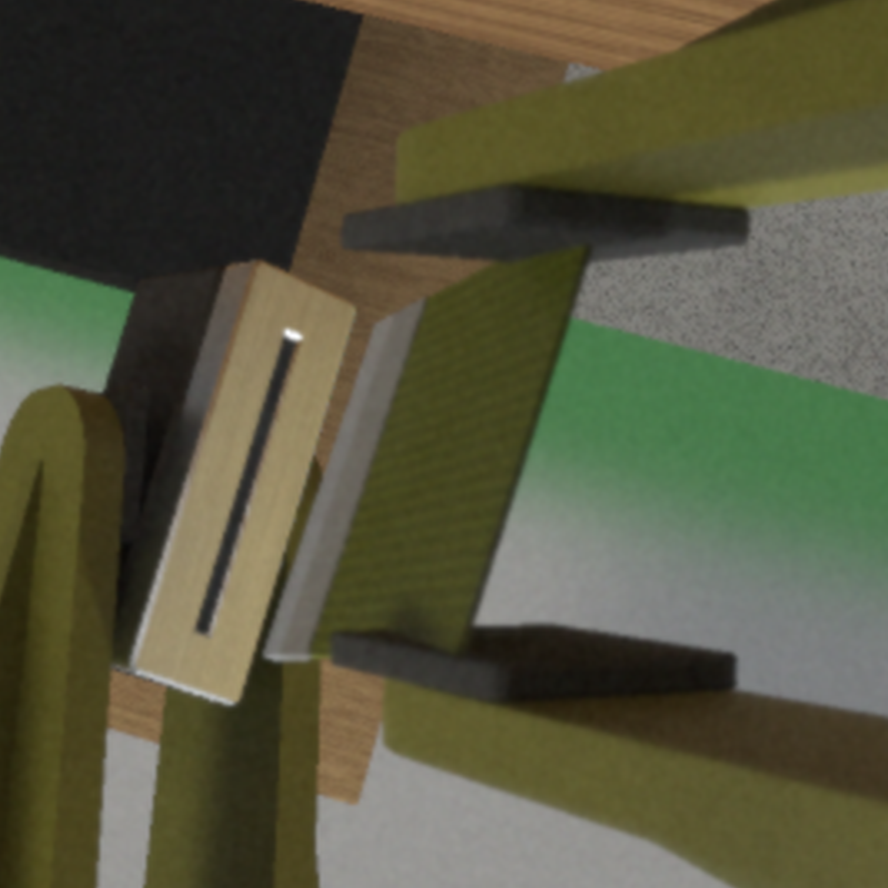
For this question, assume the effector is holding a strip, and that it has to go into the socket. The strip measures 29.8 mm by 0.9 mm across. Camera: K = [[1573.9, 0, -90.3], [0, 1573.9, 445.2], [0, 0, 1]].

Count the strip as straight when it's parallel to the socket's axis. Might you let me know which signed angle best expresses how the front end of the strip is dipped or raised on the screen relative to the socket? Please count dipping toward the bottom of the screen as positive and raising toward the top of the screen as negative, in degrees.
+8°

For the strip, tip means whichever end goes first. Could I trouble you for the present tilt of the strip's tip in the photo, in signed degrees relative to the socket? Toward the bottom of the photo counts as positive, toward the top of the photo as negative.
+8°

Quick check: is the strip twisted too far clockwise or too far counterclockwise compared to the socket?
clockwise

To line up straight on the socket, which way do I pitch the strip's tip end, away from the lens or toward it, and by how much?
Toward the lens, 17°

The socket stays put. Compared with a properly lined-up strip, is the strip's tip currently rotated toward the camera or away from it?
The tip is rotated 17° away from the camera.

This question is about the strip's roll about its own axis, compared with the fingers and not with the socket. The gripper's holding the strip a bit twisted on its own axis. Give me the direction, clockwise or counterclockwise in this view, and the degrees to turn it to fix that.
Counterclockwise, 21°

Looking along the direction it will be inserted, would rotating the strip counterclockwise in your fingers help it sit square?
Yes

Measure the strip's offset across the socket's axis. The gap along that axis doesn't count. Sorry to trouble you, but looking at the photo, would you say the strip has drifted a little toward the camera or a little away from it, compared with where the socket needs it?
toward

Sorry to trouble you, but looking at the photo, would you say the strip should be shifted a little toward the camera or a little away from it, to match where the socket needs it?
away
